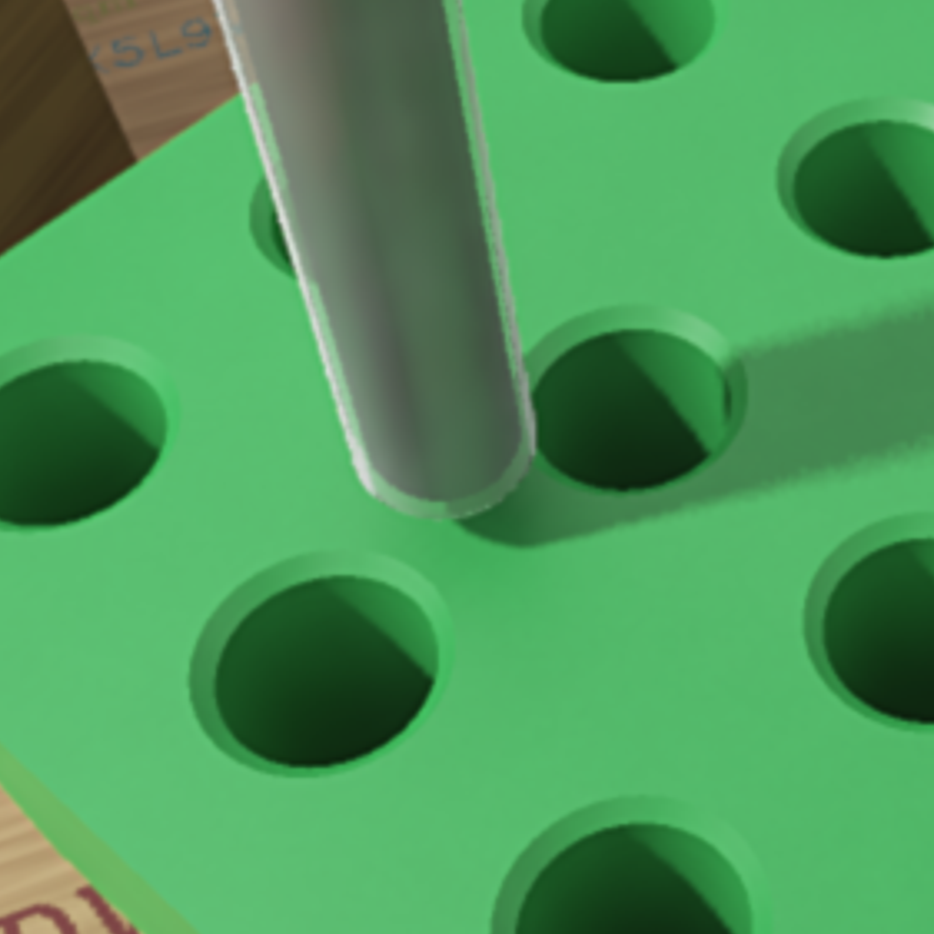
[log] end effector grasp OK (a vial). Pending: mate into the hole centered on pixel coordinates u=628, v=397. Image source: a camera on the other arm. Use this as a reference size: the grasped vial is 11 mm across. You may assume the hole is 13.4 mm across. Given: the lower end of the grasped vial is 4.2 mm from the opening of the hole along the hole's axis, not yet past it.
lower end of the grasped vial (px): (448, 454)
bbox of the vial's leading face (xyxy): [366, 391, 529, 519]
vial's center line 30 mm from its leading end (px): (361, 86)
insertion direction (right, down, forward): [-0.03, 0.54, 0.84]
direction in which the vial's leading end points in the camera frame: [-0.06, 0.57, 0.82]
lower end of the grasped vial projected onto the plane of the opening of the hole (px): (460, 491)
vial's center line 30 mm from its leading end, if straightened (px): (333, 101)
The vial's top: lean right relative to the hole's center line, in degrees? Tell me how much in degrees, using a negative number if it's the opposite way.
2.7
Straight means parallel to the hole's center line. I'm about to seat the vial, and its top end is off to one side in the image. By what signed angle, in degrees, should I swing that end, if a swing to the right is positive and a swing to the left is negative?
-2.7°
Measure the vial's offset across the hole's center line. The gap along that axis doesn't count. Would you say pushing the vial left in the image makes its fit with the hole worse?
Yes
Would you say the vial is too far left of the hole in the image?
Yes
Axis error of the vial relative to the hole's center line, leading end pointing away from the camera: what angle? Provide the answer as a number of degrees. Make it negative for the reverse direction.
-1.4
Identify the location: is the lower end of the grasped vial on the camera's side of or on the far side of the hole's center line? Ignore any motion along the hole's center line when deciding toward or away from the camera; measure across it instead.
camera's side
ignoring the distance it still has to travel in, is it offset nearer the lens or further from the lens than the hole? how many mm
nearer the lens, 4.3 mm
